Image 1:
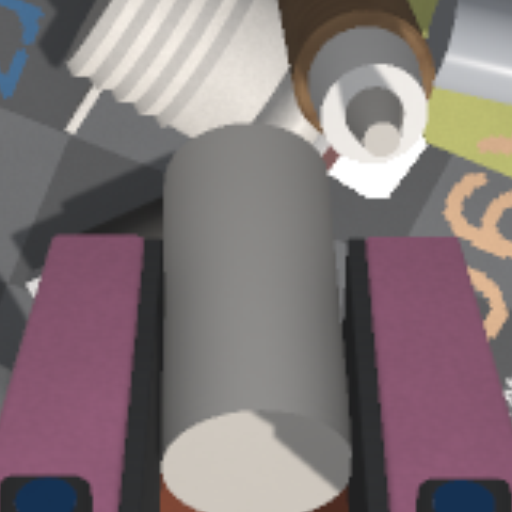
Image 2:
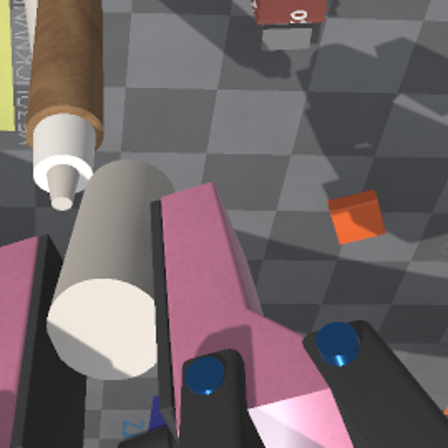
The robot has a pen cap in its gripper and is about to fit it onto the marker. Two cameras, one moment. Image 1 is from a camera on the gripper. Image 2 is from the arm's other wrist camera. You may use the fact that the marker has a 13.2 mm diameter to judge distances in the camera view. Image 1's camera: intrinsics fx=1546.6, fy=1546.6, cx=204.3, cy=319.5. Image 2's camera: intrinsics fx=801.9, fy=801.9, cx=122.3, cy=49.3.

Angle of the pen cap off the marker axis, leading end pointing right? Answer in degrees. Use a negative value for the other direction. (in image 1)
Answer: 4
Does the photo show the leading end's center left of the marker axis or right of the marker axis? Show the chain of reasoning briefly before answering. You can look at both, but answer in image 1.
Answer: Leading end at [246, 181], marker at [381, 139]
Gap along the axis ≈ 5.8 mm
Pushed straight on, it lands at [244, 160]
Its miss has a component of 139.1 px left
Scale that way ≈ 9.36 px/mm
Offset = 139.1 / 9.36 = 14.9 mm
Final answer: Left
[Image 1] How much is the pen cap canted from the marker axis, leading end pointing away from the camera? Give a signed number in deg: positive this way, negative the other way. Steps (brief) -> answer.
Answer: Leading end at [246, 181]
30 mm back along its center line: [255, 412]
If it were straight, that would be at [258, 319]
The difference has a component of 101.8 px away from the camera
At about 9.67 px/mm, that's 101.8 / 9.67 = 10.5 mm
Its rear end leans asin(10.5 / 30) = 20° that way, so its leading end points toward the camera
Final answer: -20
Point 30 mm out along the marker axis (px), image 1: [419, 265]
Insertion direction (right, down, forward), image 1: [-0.01, -0.48, 0.88]
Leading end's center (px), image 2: [130, 200]
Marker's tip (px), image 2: [61, 203]
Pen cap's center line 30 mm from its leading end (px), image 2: [112, 303]
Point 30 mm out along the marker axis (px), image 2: [56, 345]
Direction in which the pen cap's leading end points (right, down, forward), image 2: [0.10, -0.33, 0.94]
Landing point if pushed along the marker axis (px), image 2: [129, 176]
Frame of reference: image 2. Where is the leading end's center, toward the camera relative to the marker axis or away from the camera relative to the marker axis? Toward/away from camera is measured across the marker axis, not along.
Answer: Toward
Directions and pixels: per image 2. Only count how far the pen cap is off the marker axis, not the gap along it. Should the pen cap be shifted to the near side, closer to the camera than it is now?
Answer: No
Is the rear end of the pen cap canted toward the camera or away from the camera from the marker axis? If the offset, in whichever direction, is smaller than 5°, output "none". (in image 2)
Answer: Toward
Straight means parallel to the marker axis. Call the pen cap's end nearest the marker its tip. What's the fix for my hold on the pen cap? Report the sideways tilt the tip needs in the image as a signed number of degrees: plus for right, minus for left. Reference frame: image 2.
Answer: -8°
